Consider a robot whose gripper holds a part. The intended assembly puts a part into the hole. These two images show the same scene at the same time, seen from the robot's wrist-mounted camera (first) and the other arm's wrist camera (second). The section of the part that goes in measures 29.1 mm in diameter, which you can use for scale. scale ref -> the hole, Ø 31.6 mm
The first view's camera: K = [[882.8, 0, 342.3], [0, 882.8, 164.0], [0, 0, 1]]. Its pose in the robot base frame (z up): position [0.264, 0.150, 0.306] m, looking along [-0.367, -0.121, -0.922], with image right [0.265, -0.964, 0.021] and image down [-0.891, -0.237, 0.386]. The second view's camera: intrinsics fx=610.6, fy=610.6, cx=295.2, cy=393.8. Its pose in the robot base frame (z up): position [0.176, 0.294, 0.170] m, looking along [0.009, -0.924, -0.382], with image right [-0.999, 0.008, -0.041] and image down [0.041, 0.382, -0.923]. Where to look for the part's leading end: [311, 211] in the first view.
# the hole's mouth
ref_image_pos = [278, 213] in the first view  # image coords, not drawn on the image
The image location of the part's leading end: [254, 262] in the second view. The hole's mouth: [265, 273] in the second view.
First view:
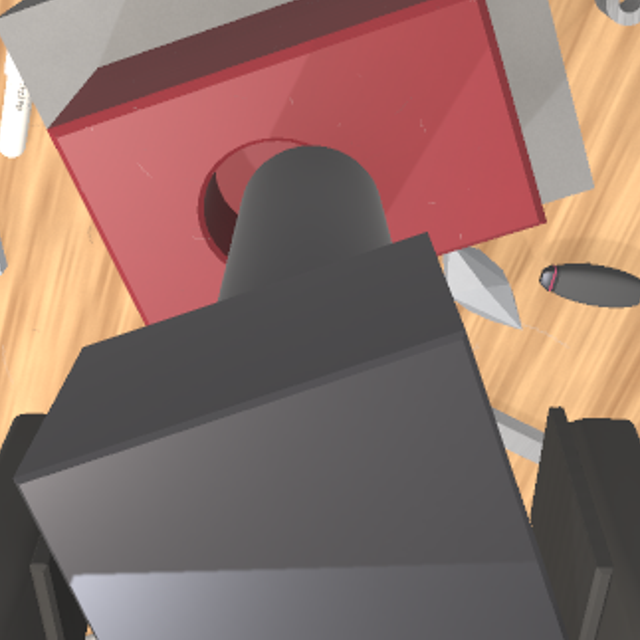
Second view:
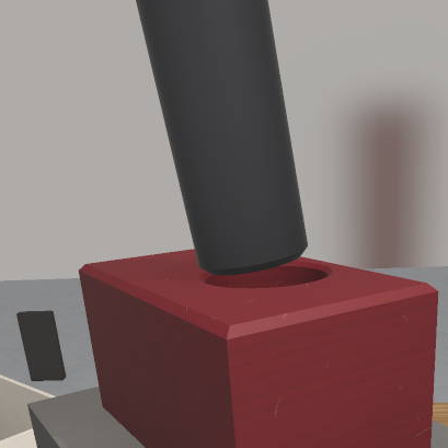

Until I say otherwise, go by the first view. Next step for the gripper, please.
Tilt the part's rear end 7.6° to the far side, pivoting on its tip. Shift the part 0.68 cm left and 0.18 cm to the far side. Then push it straight in.
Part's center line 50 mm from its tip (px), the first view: [312, 313]
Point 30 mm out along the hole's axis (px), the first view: [270, 286]
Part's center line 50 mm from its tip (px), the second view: [211, 48]
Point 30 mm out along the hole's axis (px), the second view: [258, 146]
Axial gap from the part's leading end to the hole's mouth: 0.18 cm
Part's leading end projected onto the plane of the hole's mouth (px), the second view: [255, 269]
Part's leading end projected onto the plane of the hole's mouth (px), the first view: [311, 207]
